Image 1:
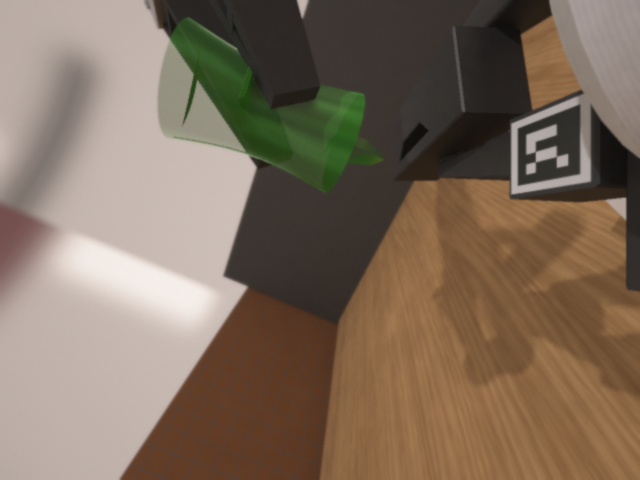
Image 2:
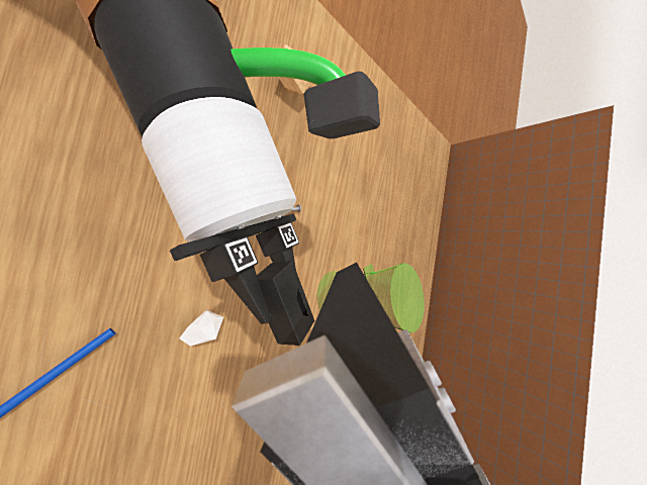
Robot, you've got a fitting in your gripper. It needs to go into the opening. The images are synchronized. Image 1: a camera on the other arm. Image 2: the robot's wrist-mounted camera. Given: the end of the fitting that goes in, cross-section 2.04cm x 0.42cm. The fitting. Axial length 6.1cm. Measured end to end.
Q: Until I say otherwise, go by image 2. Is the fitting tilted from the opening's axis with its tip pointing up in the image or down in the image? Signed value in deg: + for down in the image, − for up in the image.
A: -1.5
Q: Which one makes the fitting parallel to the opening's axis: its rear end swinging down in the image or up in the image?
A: up
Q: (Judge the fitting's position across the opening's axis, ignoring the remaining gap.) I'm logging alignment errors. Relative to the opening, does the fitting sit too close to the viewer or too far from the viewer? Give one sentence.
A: It sits too far from the viewer.
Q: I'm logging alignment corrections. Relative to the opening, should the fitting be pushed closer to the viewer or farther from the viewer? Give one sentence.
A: It should be pushed closer to the viewer.
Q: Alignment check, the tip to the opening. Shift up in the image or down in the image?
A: down
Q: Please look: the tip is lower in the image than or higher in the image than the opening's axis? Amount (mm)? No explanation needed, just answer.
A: higher, 4.2 mm
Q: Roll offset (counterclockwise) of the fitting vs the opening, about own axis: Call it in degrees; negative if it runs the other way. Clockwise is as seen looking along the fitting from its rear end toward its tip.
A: -11.8
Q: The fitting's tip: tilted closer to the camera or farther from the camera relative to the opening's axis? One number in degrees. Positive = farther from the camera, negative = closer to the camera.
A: 19.2
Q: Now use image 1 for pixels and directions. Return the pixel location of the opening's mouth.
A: (411, 140)
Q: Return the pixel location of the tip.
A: (378, 159)
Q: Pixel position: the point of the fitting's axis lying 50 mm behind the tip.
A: (222, 98)
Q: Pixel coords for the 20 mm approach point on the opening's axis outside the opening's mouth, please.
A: (351, 139)
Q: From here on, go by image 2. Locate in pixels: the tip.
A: (321, 297)
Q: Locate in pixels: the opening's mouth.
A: (302, 304)
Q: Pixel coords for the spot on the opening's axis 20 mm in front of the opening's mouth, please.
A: (329, 303)
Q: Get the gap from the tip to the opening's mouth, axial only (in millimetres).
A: 11.7 mm
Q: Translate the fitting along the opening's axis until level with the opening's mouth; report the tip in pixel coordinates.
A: (306, 297)
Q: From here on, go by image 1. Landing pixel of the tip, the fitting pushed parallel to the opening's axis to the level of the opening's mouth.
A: (413, 159)
